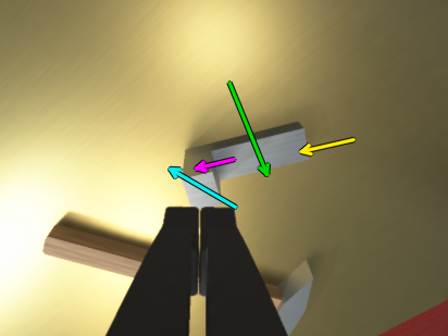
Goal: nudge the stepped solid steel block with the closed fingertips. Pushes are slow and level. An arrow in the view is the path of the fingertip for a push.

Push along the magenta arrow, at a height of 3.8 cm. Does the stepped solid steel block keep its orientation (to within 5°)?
No
